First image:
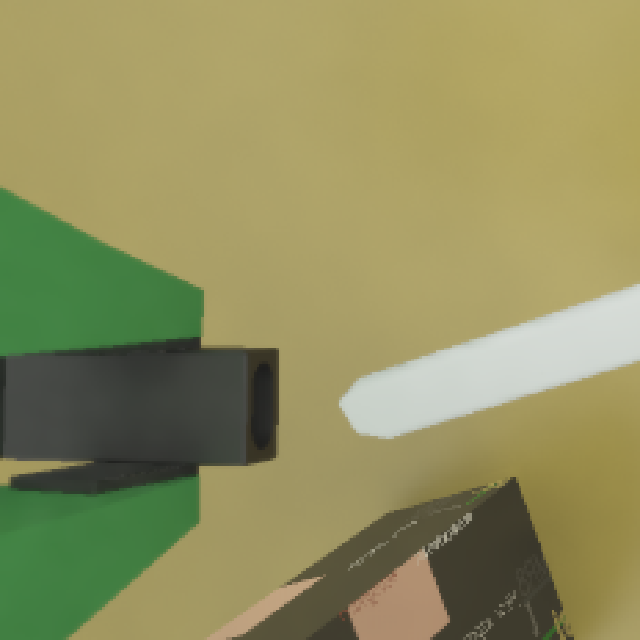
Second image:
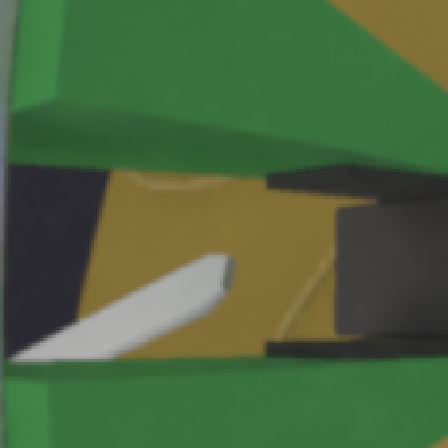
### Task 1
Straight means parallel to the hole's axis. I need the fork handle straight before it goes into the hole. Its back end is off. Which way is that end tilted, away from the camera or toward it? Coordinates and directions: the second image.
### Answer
Toward the camera.
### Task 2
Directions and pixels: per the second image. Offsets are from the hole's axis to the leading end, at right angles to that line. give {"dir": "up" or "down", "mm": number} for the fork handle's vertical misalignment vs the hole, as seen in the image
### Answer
{"dir": "up", "mm": 0.6}
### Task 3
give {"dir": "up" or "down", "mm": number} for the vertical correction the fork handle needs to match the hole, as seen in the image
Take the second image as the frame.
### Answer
{"dir": "down", "mm": 0.6}
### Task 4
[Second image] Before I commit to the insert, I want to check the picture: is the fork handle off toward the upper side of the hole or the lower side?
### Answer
It's off toward the upper side in the picture.
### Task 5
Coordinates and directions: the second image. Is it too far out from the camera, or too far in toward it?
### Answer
Too far in toward the camera, 10.1 mm.
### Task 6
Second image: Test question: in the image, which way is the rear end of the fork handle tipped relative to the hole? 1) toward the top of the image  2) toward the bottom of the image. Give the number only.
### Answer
2
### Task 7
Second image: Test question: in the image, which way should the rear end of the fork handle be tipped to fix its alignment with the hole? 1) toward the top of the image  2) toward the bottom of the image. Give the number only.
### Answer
1
